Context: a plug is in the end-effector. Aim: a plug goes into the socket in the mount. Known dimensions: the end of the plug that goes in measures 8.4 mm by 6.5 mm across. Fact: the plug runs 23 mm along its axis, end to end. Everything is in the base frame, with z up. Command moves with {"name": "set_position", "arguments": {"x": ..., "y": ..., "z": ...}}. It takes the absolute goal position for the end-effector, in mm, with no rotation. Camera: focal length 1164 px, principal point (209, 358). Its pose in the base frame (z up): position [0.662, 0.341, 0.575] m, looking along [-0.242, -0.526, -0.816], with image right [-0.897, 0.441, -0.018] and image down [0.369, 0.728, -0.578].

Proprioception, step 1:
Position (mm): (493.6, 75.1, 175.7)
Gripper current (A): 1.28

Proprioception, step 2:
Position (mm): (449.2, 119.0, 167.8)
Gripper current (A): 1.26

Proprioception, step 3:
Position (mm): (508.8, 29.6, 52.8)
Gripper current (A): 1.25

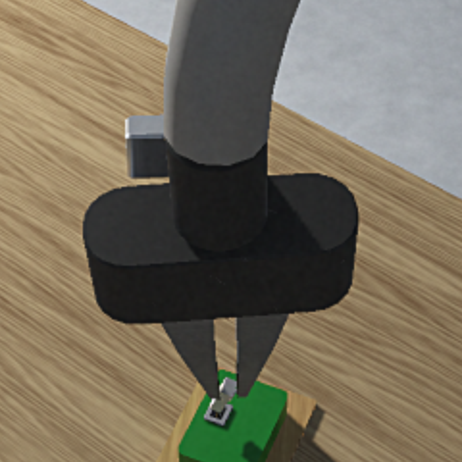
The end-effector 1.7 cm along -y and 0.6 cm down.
{"name": "set_position", "arguments": {"x": 508.8, "y": 12.6, "z": 46.8}}
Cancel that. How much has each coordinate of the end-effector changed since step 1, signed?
(15.2, -45.5, -122.9)
